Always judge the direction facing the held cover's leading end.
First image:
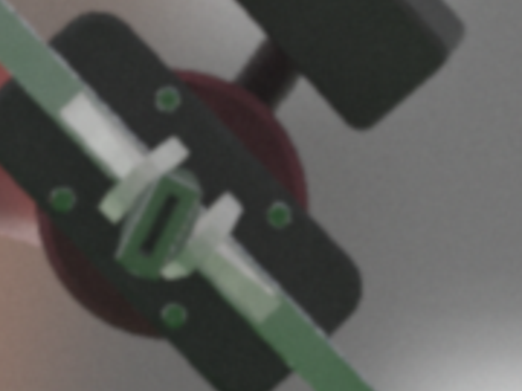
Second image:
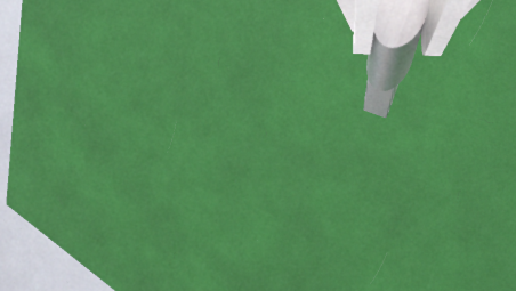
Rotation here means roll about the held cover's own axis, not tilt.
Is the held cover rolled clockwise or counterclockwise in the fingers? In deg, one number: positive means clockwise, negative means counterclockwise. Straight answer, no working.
-19.1
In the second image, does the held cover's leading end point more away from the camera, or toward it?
away
